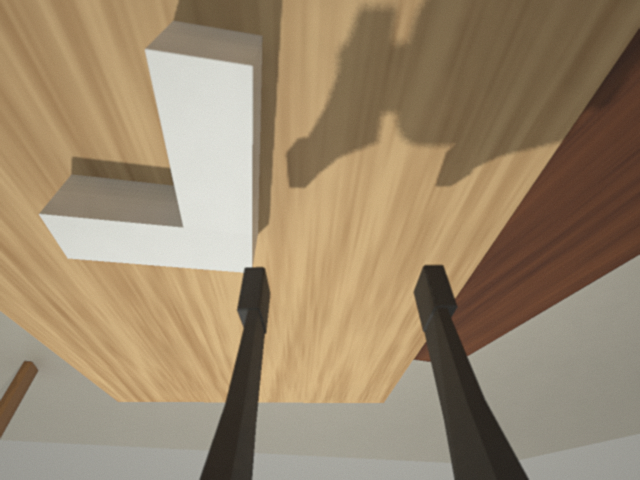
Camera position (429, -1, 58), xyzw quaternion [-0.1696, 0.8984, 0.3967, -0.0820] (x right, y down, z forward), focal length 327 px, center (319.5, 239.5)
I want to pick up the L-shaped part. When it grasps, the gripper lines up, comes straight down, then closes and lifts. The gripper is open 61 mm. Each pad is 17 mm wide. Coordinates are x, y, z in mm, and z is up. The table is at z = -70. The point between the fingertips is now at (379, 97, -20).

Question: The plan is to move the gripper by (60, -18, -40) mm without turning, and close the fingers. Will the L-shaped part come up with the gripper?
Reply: Yes

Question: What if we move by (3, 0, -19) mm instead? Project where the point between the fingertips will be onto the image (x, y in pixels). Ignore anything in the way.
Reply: (334, 242)

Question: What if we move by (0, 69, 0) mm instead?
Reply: (290, 347)
